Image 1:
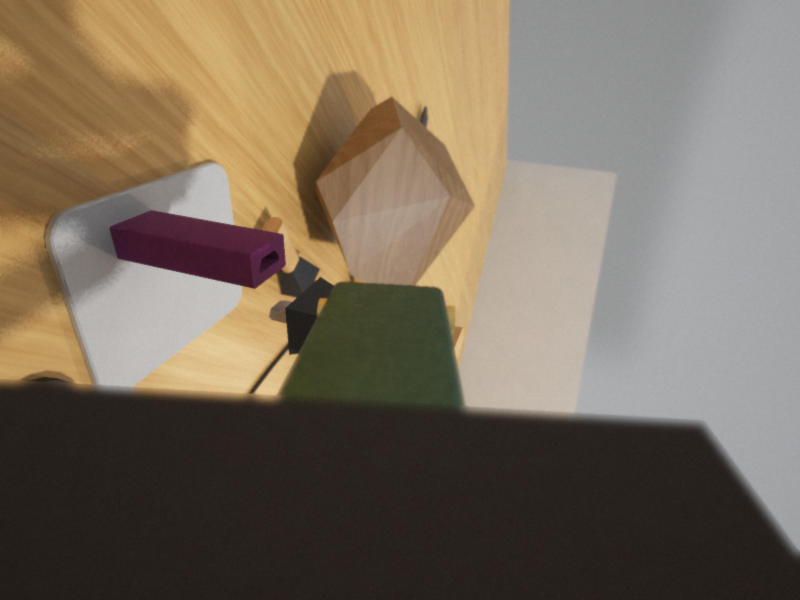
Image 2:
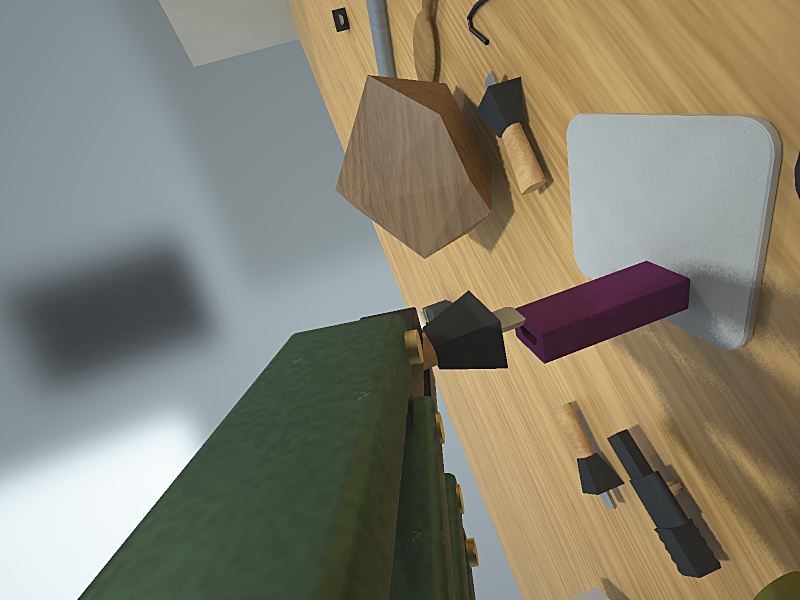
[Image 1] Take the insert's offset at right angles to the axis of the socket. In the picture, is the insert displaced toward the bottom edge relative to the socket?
Yes
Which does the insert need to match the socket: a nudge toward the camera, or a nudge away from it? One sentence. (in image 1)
It needs a nudge toward the camera.
